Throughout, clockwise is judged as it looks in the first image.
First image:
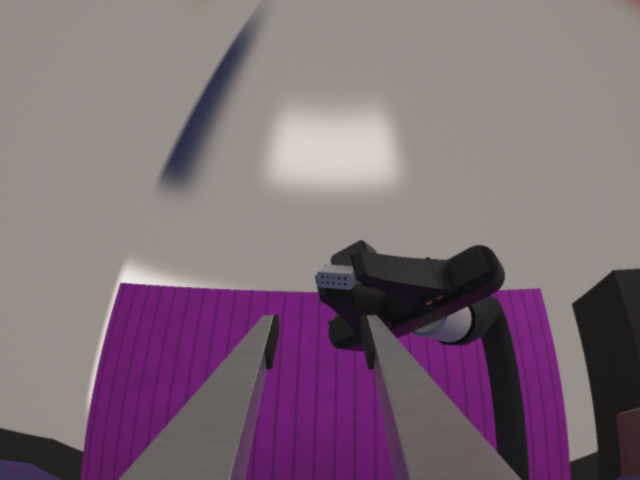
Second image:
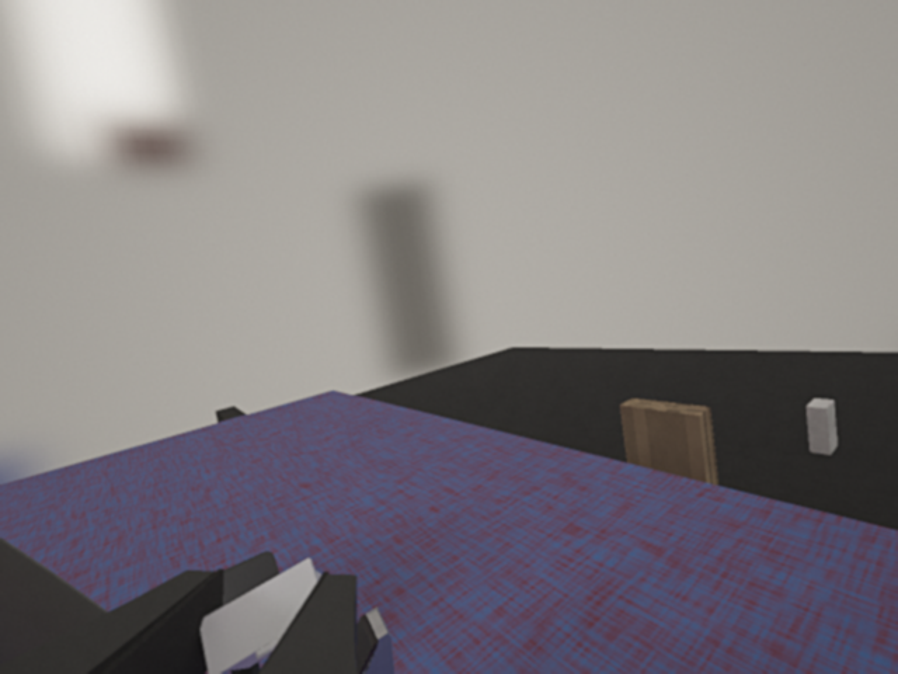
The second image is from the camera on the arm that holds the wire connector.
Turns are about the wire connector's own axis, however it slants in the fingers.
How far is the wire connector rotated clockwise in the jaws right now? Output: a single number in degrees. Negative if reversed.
31.5
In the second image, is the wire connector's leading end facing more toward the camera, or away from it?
Away
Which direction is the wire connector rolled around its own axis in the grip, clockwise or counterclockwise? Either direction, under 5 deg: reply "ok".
Clockwise
